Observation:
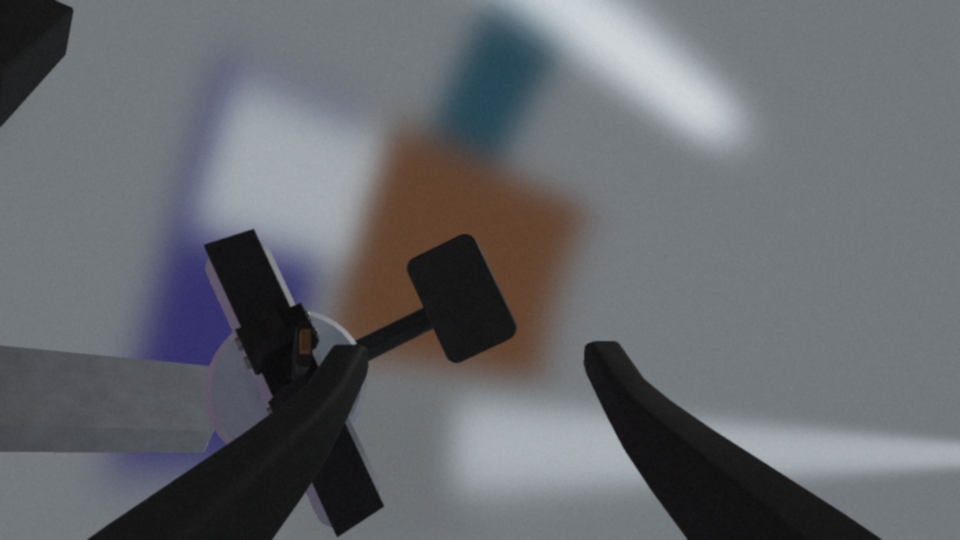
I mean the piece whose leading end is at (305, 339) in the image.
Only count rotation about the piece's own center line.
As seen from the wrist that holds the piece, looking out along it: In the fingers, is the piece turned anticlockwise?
Yes

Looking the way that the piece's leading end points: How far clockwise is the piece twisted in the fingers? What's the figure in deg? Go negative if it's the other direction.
-24.3
